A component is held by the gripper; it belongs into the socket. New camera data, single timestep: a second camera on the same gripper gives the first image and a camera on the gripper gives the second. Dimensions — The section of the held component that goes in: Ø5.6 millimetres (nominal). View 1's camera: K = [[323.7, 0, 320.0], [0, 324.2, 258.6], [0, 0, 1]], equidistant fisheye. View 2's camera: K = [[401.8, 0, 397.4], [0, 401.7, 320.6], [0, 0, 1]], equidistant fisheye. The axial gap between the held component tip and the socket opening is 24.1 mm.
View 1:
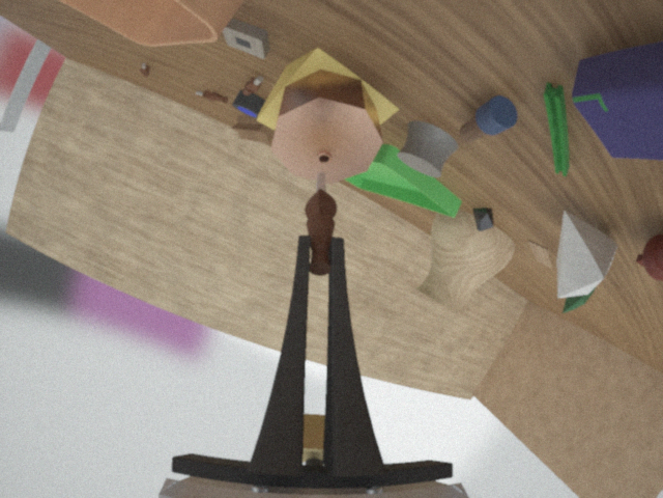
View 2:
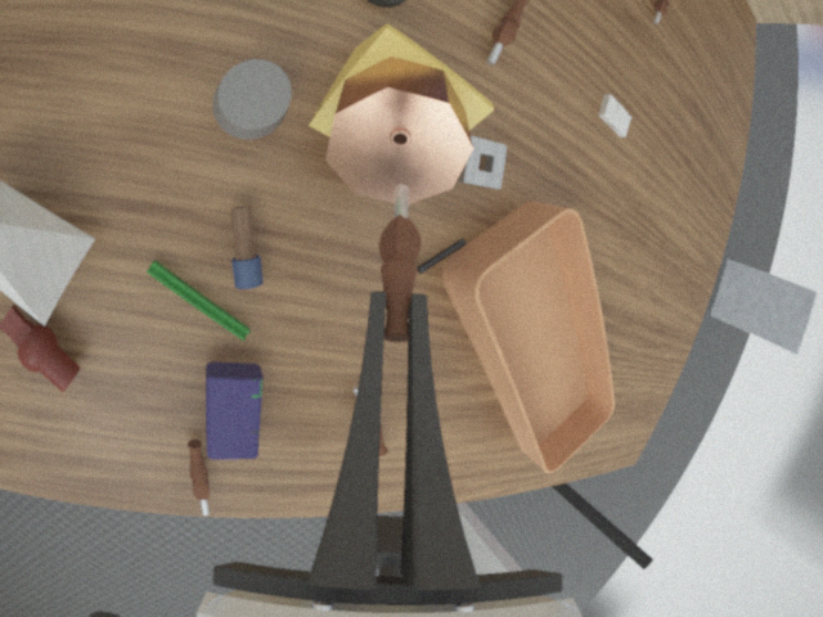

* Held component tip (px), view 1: [321, 175]
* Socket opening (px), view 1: [324, 159]
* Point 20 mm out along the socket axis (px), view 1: [323, 181]
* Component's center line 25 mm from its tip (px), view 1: [320, 204]
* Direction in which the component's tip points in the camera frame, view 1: [0.01, -0.77, 0.63]
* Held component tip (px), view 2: [401, 188]
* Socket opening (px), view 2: [400, 139]
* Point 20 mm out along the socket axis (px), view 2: [399, 165]
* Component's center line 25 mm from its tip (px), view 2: [400, 237]
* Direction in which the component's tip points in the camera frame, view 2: [0.03, -0.93, 0.36]
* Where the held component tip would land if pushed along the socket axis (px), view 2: [402, 155]
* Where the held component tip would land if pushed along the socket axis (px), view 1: [322, 148]
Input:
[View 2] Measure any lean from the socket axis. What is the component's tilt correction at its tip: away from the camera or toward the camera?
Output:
The tip needs 9.1° away from the camera.
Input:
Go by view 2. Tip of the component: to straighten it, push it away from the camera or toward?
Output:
Away
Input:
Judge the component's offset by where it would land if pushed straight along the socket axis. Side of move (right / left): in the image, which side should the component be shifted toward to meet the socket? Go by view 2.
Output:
Left
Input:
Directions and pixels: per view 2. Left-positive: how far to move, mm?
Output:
1.4 mm
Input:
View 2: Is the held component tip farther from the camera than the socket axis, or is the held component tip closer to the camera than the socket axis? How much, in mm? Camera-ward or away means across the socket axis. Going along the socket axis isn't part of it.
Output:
9.0 mm farther
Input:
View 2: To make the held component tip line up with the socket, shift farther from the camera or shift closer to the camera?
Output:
Closer
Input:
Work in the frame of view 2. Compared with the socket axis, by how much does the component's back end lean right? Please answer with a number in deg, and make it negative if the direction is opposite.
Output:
-0.4
